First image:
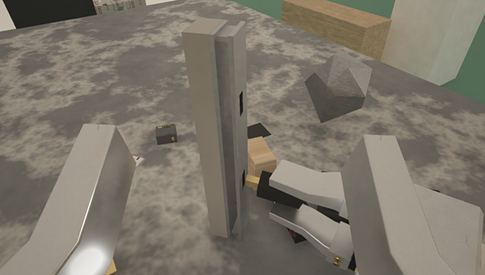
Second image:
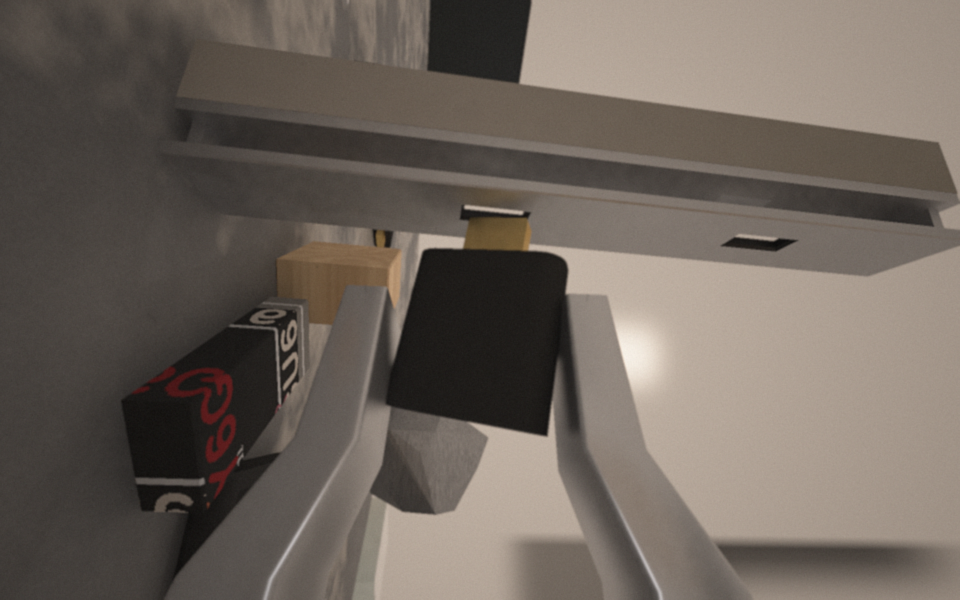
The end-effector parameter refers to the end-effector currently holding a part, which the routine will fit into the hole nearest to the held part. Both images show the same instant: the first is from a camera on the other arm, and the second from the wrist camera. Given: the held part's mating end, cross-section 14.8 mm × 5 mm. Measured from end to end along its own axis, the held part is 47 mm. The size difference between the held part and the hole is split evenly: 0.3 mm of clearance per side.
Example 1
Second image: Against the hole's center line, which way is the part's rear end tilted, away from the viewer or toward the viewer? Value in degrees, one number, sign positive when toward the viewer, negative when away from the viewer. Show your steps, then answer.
If it were straight, the part would be seen about 61° from end-on
It's seen about 60° from end-on
Its rear end leans 61 - 60 = 1° toward the viewer, so its tip points away from the viewer
Final answer: 1
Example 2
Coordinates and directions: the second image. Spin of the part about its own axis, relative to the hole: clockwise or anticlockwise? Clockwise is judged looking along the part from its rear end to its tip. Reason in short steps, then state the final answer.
Across its tip, its midline runs from [474, 222] to [528, 223]
Matched to the hole, that would run from [472, 216] to [528, 229]
So it's rolled about 25° anticlockwise
Final answer: anticlockwise
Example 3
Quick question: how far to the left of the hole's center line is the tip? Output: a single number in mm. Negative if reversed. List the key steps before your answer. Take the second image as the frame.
Tip at [500, 223], hole at [494, 216]
Gap along the axis ≈ 2.6 mm
Pushed straight in, it lands at [501, 213]
Its miss has a component of 6.4 px to the right
Scale that way ≈ 4.0 px/mm
Offset = 6.4 / 4.0 = 1.6 mm
Final answer: -1.6
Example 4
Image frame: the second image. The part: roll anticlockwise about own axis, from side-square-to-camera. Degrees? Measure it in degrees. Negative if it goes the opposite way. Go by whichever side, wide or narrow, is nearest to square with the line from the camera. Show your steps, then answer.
Across its tip, its midline runs from [474, 222] to [528, 223]
Square to the camera, that would run from [472, 217] to [528, 228]
So it's rolled about 20° anticlockwise
Final answer: 20
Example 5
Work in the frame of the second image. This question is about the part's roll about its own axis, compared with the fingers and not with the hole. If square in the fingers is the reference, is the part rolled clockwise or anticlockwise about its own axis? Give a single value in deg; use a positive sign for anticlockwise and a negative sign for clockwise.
19
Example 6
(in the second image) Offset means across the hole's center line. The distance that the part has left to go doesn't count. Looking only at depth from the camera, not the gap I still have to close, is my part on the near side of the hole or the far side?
It's on the near side.
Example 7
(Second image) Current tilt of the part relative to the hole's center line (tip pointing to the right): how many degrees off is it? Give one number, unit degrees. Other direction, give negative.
8
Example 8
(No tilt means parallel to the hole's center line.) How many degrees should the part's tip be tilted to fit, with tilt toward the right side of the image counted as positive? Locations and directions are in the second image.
-8°
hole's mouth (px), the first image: [243, 179]
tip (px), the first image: [246, 179]
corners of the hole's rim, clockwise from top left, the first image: [244, 170], [244, 183], [242, 188], [242, 174]
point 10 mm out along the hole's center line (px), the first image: [255, 181]
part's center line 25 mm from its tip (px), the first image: [276, 188]
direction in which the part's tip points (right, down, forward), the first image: [-0.95, -0.26, 0.14]
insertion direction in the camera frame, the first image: [-0.96, -0.16, 0.23]
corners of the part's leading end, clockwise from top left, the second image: [471, 217], [526, 217], [530, 228], [476, 227]
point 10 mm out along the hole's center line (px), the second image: [493, 252]
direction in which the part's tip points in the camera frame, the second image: [0.19, -0.93, 0.31]
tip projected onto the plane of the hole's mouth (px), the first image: [243, 179]
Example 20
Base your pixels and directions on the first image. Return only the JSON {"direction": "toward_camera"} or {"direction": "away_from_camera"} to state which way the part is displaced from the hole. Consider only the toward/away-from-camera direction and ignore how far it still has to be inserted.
{"direction": "toward_camera"}
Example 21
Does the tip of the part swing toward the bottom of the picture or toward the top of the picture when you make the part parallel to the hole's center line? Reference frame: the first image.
down
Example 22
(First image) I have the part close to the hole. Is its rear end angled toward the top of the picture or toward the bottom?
Bottom
